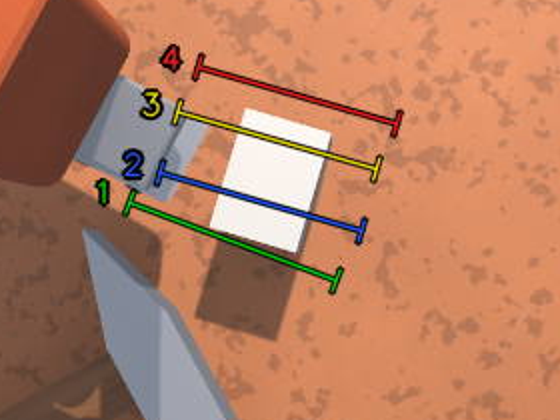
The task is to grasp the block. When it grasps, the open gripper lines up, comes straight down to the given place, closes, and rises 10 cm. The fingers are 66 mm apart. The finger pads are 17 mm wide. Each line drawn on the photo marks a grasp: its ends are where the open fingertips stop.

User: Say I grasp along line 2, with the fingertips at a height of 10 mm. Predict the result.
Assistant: It's held firmly, and lifts cleanly.
